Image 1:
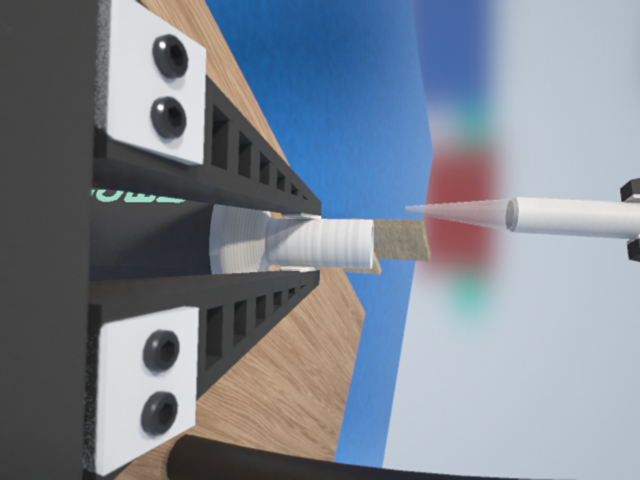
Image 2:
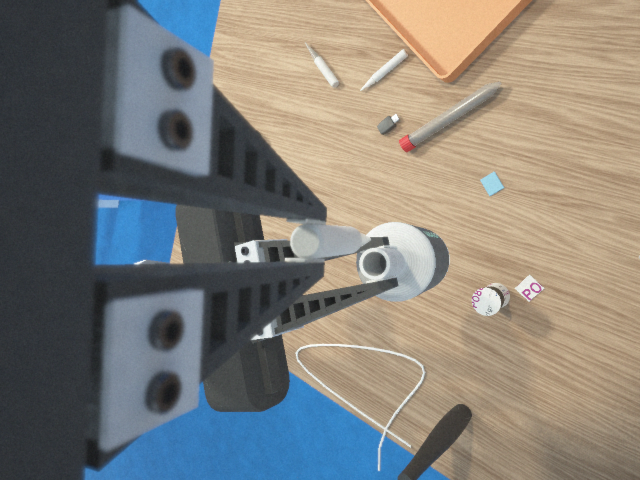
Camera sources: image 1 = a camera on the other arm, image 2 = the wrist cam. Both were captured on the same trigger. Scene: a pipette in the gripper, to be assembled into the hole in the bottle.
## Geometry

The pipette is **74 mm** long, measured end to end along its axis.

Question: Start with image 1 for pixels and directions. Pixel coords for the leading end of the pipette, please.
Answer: (405, 209)

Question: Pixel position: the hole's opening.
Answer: (371, 244)

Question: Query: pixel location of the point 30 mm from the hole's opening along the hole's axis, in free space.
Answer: (477, 246)

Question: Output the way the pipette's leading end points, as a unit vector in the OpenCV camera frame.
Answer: [-0.99, -0.06, 0.14]

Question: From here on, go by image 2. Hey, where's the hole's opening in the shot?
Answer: (374, 263)

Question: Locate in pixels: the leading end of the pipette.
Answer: (368, 239)

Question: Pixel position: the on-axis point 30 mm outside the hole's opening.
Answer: (353, 266)

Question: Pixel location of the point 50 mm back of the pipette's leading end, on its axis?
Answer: (332, 240)

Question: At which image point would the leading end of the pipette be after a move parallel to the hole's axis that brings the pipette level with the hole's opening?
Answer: (374, 239)

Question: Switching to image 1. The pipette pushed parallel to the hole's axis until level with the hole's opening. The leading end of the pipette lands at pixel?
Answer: (373, 209)

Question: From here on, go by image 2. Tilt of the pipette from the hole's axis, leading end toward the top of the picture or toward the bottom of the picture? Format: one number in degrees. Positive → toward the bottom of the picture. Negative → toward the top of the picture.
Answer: -2

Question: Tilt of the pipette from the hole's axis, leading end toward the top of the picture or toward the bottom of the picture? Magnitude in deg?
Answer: Up, 2 deg

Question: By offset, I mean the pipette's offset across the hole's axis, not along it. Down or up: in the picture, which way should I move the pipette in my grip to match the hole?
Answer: down

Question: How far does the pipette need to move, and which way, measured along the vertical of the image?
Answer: 11 mm toward the bottom

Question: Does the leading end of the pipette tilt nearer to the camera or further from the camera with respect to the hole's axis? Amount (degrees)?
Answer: Further, 2 deg
